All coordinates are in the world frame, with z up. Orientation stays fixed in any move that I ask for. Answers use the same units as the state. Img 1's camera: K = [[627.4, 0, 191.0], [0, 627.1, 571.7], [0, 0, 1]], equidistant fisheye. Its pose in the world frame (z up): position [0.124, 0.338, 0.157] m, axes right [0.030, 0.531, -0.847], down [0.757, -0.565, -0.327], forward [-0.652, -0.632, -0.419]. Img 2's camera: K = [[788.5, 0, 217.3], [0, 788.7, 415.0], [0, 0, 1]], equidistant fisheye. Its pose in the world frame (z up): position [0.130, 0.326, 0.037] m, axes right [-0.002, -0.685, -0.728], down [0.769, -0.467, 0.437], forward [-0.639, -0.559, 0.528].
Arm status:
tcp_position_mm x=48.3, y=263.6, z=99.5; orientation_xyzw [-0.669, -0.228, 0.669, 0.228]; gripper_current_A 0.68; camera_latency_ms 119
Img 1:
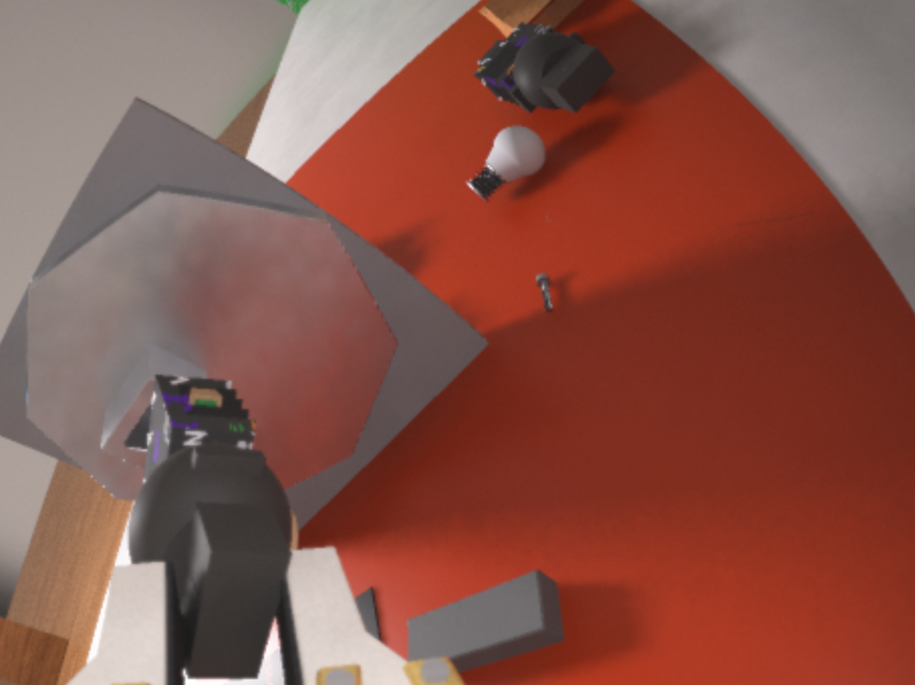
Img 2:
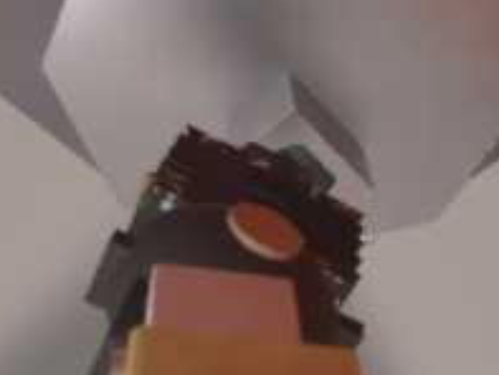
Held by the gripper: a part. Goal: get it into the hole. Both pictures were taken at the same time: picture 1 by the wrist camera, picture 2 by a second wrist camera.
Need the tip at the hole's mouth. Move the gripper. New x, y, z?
x=35.1, y=249.8, z=99.0
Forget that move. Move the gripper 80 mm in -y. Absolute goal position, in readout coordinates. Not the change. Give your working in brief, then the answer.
Now at x=48.3, y=263.6, z=99.5
Move by x=0.0, y=-80.0, z=0.0
x: 48.3 + 0.0 = 48.3
y: 263.6 - 80.0 = 183.6
z: 99.5 + 0.0 = 99.5
Answer: x=48.3, y=183.6, z=99.5
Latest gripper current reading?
0.68 A
